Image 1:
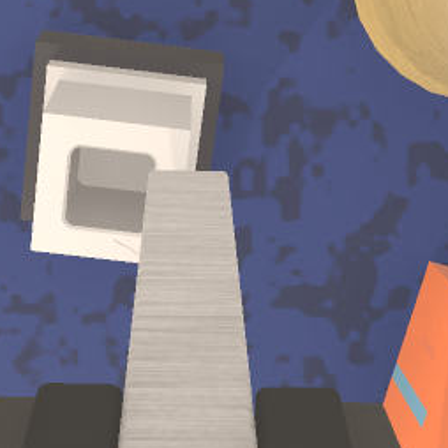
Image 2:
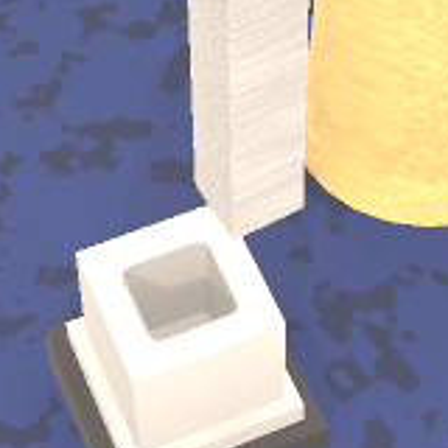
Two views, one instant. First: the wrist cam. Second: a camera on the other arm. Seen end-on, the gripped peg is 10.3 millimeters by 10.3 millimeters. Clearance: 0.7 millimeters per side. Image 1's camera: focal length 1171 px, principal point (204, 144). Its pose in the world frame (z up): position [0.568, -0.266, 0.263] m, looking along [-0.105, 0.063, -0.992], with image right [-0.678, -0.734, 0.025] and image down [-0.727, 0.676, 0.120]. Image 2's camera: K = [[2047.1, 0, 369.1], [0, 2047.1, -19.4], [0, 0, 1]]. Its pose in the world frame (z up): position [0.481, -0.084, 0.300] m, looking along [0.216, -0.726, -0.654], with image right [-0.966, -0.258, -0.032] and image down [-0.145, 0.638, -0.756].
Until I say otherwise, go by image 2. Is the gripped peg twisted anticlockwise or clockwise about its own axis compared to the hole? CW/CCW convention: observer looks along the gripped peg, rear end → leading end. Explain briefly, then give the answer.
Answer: Across its leading end, its midline runs from (215, 211) to (281, 180)
Matched to the hole, that would run from (214, 208) to (283, 183)
So it's rolled about 6° anticlockwise
Answer: anticlockwise

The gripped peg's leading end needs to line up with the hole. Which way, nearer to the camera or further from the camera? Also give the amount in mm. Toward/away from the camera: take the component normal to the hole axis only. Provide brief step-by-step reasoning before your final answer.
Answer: Image 2: leading end at (249, 196), hole at (179, 288)
Image 1: leading end at (187, 207), hole at (109, 191)
Let g be the gap along the axis, d the offset away from image 2's camera, and s the offset to the right in image 2
s ≈ 9.1 mm
In image 2 it looks 10.8 mm out along the axis: 0.52 g + 0.85 d - 0.03 s = 10.8
In image 1 it looks -0.2 mm out along the axis: 0.34 g - 0.91 d + 0.24 s = -0.2
Solving: g = 10.6 mm, d = 6.6 mm
Answer: nearer, 6.6 mm

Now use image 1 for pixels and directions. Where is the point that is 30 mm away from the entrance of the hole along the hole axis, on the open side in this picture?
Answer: (90, 276)

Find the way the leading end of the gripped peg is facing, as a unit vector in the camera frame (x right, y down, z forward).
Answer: [-0.01, -0.27, 0.96]

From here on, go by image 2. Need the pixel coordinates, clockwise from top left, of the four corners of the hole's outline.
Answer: (119, 267), (205, 236), (240, 308), (153, 341)

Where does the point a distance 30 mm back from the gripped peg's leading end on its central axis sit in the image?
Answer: (248, 43)

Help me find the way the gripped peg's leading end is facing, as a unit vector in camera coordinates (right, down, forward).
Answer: [-0.04, 0.66, 0.75]

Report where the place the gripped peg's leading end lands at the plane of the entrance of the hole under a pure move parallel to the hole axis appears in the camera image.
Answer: (249, 241)

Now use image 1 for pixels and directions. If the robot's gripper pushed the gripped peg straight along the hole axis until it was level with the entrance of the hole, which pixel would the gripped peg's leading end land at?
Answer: (188, 181)

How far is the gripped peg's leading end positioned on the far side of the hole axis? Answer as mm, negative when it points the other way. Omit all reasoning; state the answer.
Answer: -2.9

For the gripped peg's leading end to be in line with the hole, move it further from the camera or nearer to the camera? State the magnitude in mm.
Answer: further, 2.9 mm
